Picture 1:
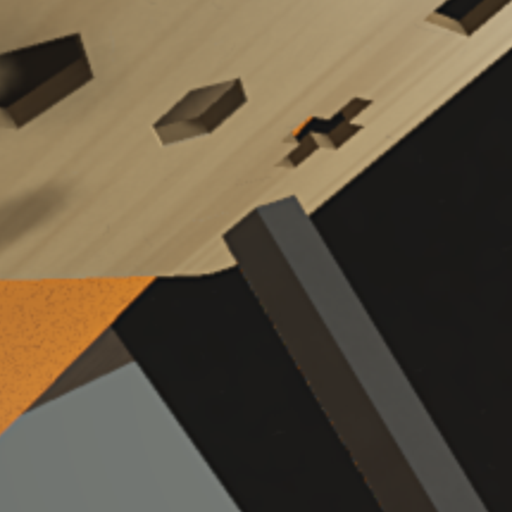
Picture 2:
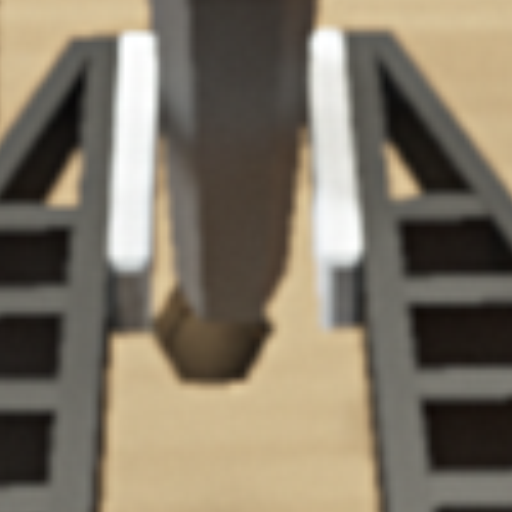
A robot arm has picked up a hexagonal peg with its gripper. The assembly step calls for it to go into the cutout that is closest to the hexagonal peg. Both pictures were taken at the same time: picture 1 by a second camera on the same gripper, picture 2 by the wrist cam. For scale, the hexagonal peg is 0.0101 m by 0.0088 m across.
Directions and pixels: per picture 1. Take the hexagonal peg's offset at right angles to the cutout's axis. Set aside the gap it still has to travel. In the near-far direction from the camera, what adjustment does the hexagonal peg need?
Move it nearer the camera.

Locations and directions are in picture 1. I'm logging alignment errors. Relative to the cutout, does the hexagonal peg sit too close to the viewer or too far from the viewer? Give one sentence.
It sits too far from the viewer.

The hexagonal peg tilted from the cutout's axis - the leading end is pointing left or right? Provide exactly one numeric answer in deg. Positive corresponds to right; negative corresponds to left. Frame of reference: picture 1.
0

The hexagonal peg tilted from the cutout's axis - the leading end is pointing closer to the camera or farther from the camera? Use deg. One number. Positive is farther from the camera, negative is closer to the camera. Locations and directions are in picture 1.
0
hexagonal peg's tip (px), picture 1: (261, 222)
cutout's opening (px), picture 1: (200, 113)
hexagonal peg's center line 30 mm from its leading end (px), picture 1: (404, 462)
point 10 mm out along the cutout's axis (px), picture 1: (247, 189)
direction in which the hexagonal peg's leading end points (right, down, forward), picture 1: [-0.52, -0.84, 0.17]
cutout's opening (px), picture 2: (213, 329)
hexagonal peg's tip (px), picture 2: (231, 272)
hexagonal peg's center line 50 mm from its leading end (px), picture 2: (232, 96)
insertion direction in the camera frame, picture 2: [-0.04, 0.40, 0.92]
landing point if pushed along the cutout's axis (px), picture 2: (231, 304)
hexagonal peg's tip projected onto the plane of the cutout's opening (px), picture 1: (201, 125)

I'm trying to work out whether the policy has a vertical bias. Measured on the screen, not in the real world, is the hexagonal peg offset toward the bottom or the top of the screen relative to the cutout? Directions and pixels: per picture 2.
Top

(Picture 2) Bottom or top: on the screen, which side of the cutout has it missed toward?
top
